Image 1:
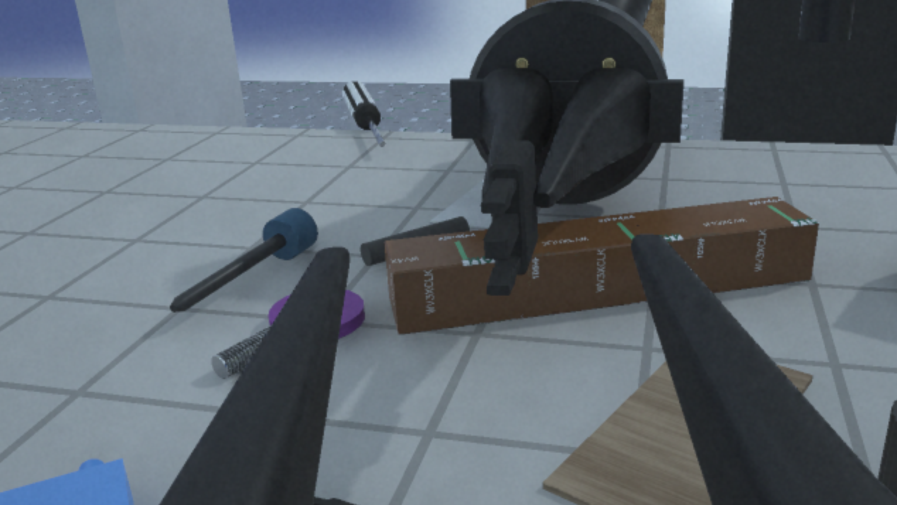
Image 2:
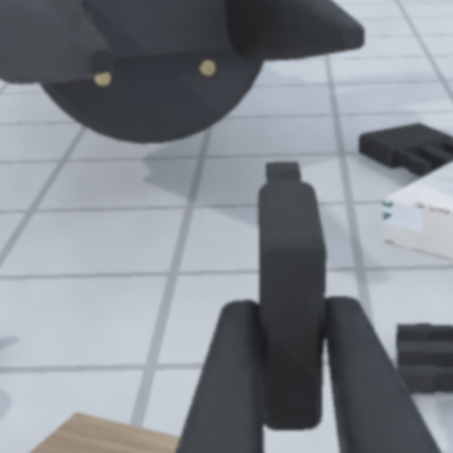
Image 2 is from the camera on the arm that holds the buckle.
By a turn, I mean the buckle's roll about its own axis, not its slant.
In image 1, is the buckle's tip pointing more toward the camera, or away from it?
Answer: toward
